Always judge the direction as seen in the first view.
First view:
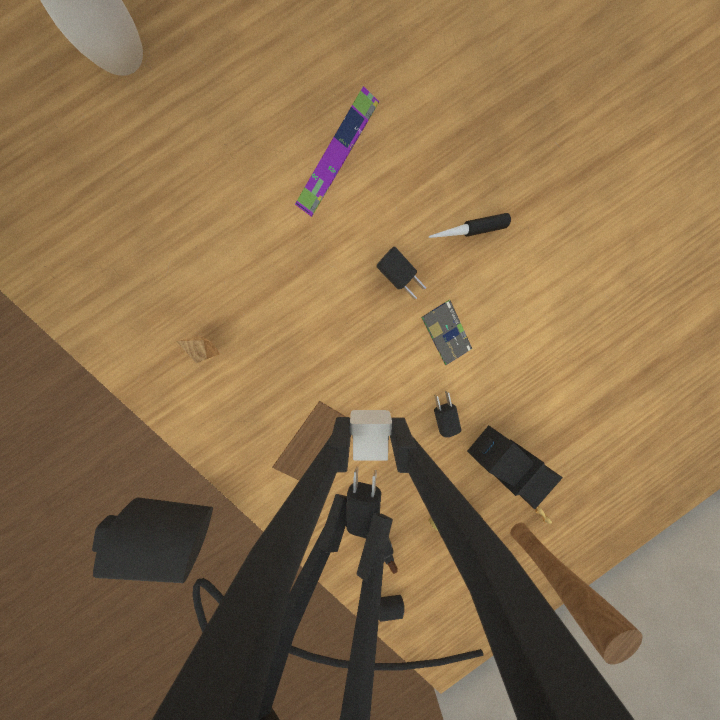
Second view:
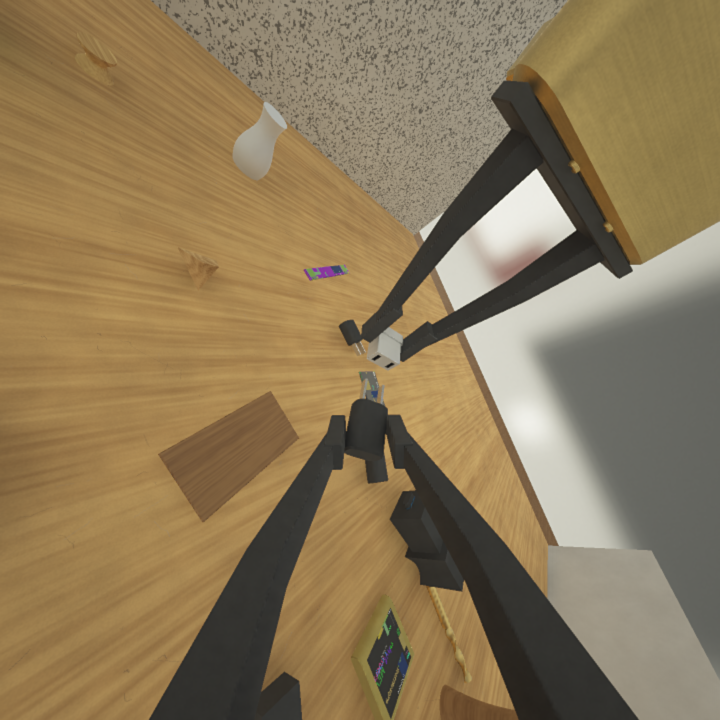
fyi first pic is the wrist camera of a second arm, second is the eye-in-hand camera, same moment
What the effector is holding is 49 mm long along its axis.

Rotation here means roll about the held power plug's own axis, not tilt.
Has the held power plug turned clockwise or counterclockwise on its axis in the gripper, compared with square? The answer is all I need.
Counterclockwise

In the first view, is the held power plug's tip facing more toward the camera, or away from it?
Toward
